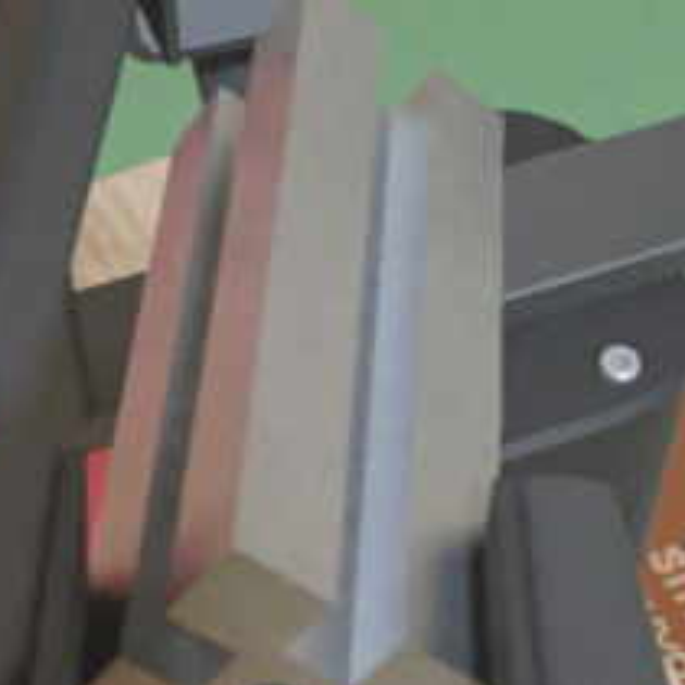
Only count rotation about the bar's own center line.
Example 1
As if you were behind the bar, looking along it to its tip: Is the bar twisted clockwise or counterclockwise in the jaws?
Clockwise
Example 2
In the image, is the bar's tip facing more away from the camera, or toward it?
Away
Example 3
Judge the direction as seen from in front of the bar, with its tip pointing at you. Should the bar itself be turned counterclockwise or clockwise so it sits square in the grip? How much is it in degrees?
Clockwise, 32°
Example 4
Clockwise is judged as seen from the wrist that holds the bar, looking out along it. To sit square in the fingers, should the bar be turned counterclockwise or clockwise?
Counterclockwise
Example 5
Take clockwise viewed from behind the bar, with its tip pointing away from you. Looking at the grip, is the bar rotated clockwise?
Yes
